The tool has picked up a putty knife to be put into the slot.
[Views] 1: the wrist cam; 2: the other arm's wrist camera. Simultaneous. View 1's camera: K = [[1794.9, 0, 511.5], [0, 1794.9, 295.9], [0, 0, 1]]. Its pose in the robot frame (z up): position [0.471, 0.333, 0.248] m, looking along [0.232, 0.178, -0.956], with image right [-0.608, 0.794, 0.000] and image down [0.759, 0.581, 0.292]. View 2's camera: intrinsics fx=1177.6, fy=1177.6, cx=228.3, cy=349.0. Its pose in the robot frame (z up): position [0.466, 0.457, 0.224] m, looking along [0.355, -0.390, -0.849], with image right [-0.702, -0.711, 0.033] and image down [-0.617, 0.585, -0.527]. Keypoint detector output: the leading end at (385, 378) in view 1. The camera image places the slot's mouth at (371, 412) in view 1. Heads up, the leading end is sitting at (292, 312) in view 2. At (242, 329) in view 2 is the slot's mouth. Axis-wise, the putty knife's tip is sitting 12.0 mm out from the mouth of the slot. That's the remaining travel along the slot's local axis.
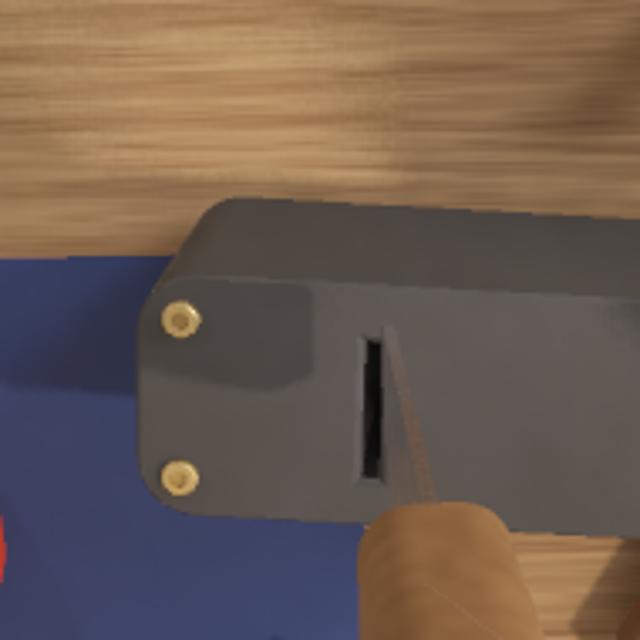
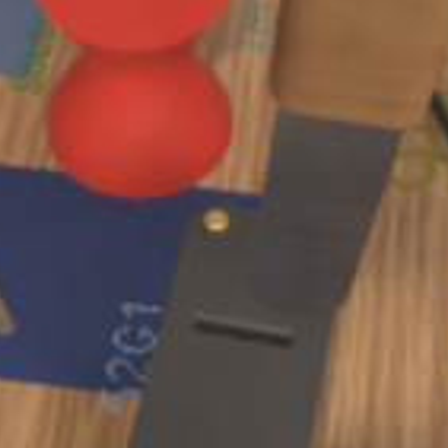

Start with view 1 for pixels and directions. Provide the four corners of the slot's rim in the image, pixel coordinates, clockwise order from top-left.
(364, 343), (383, 344), (378, 481), (359, 480)

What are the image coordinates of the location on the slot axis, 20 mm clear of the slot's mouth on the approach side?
(358, 475)

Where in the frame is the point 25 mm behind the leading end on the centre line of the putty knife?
(400, 449)

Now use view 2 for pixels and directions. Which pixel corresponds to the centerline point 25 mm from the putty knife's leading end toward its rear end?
(309, 242)

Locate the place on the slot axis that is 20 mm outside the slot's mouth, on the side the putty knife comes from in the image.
(247, 266)

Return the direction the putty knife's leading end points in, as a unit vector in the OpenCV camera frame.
[-0.06, 0.41, 0.91]

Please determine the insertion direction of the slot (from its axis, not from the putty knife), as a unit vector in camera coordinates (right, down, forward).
[-0.03, 0.53, 0.85]

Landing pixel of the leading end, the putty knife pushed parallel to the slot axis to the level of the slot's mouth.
(287, 348)

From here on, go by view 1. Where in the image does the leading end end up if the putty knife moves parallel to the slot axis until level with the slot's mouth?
(392, 345)

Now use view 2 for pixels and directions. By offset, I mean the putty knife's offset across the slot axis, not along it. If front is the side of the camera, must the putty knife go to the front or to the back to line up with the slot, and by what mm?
To the back, 3.0 mm.

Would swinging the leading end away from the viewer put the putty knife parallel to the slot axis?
no

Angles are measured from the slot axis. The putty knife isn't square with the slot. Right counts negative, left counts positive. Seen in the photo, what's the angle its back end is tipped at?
-2°

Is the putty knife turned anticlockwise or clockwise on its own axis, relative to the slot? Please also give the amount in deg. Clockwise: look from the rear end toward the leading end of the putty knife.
3° anticlockwise

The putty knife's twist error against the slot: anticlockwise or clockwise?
The twist error is anticlockwise.

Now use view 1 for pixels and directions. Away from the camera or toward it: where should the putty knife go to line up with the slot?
Away from it

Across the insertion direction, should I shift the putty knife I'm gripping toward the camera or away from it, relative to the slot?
I should shift it away from the camera.
